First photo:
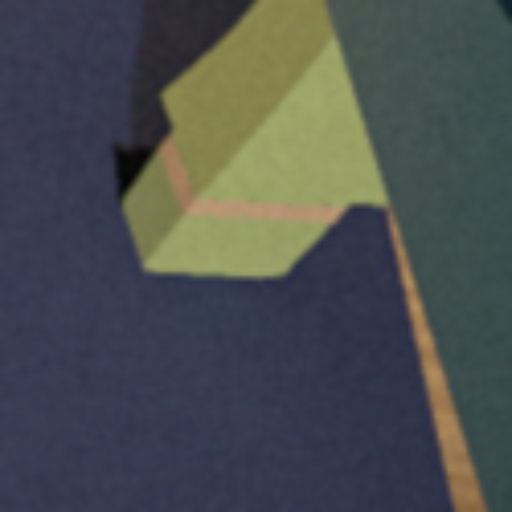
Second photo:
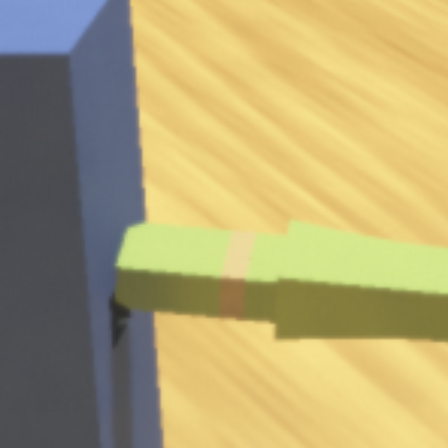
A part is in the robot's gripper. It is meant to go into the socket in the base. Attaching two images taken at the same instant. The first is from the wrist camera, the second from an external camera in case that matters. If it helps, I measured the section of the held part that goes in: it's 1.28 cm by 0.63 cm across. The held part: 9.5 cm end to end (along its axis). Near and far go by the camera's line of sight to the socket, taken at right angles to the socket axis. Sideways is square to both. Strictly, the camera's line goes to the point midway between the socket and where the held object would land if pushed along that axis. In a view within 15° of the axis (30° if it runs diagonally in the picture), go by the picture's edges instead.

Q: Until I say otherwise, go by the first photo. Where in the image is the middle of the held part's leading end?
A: (192, 247)

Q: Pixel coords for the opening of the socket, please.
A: (186, 189)

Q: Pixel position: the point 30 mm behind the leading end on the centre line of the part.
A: (312, 101)

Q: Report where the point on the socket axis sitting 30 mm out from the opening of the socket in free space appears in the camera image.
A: (325, 80)

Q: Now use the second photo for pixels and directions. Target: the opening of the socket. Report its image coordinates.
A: (120, 309)

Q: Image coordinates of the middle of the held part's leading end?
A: (121, 264)

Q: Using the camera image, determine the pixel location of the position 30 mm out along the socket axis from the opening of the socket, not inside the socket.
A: (343, 306)

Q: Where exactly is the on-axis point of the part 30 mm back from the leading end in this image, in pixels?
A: (345, 285)

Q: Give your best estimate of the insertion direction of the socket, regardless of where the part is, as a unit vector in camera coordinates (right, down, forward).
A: [-0.99, 0.01, 0.13]

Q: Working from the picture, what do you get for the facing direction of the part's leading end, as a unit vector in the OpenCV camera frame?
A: [-0.99, -0.10, 0.05]

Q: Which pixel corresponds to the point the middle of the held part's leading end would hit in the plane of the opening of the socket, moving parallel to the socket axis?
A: (117, 264)

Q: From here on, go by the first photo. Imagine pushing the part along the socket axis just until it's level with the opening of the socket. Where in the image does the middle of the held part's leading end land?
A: (190, 249)

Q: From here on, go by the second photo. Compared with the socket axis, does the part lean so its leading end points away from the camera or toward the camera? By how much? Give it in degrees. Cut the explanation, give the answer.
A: Toward, 4°

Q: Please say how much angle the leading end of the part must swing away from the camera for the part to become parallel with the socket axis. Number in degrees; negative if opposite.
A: 4

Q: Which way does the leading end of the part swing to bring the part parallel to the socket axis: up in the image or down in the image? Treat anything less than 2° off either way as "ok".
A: Down

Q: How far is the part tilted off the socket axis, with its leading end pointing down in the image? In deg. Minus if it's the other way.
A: -6

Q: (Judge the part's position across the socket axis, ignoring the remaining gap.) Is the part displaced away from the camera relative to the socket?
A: No

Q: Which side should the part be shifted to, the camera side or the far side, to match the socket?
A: The far side, 1.6 mm.

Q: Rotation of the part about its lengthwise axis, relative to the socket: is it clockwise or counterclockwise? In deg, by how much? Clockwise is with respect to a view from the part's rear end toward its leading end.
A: Counterclockwise, 10°
